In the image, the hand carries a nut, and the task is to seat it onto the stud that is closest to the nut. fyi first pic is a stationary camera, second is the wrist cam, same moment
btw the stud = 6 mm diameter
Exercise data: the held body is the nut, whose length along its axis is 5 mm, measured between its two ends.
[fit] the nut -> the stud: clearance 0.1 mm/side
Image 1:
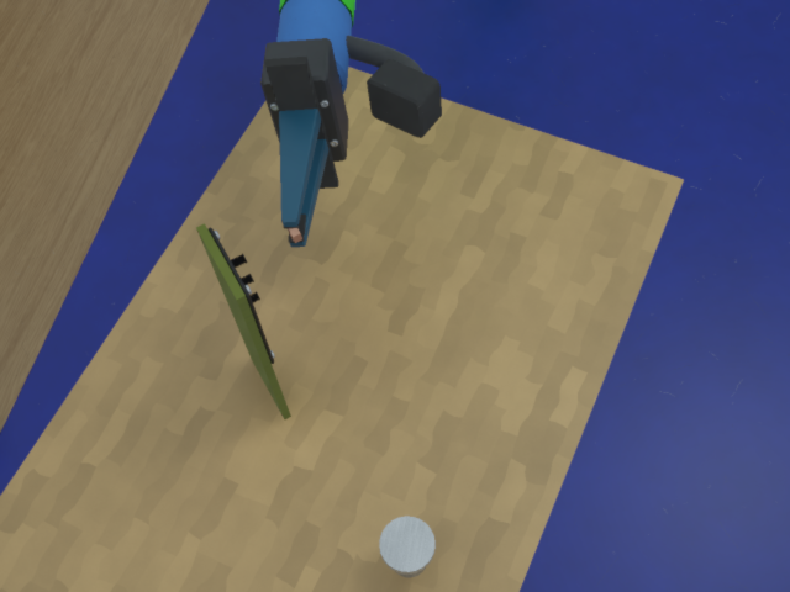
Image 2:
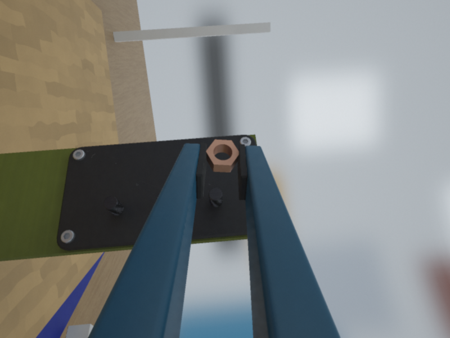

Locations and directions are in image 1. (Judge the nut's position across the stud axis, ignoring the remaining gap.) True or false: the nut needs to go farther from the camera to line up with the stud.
True
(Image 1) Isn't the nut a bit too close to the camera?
Yes
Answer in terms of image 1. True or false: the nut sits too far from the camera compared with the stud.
False
